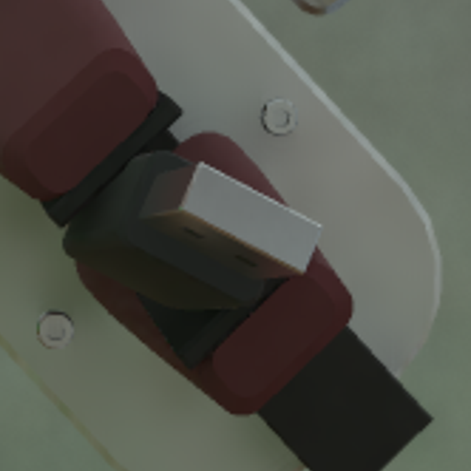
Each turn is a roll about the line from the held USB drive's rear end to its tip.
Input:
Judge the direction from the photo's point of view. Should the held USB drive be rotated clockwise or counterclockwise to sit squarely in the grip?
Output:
Clockwise
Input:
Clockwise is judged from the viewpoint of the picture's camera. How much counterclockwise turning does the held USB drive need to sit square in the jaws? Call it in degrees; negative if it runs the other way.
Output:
-20
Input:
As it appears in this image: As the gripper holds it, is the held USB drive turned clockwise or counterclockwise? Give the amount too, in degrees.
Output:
Counterclockwise, 20°
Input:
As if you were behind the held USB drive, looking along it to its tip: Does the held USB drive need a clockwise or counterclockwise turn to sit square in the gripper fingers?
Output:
Counterclockwise
